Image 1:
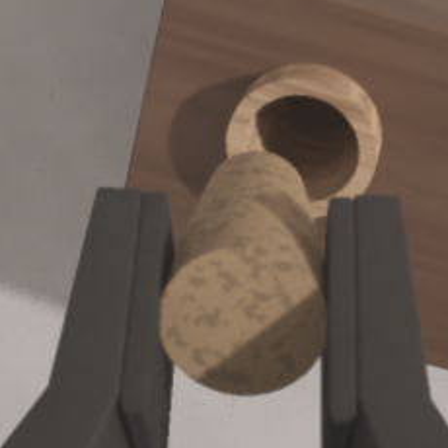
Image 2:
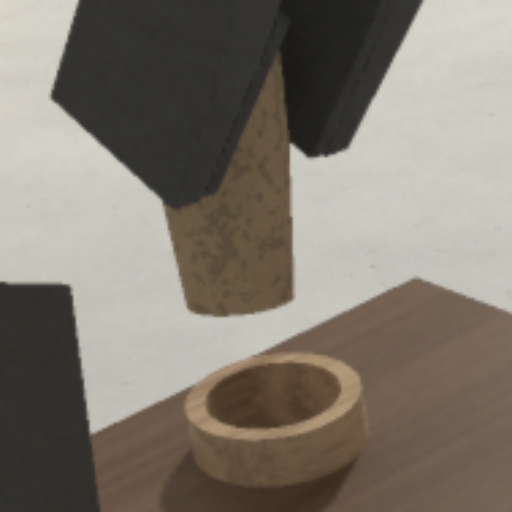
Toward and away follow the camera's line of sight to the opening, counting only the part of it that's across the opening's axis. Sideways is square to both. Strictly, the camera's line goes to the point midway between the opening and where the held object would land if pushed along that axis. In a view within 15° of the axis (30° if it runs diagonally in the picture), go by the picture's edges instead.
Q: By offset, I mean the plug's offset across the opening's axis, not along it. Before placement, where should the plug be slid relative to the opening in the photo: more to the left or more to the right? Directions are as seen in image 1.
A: It should be slid more to the right.
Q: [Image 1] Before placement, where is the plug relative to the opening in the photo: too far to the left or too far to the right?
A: It's too far to the left.
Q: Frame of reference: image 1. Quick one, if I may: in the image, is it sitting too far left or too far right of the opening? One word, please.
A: left
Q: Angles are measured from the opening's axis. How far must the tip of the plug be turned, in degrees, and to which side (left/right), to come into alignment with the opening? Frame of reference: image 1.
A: 7 degrees, right
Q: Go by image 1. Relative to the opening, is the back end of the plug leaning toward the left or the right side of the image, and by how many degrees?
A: Toward the right side, 7 degrees
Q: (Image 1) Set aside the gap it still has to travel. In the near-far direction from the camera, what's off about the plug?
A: It's too far from the camera.
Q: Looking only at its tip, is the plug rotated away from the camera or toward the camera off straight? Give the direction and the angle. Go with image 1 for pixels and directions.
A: Away from the camera, 8°
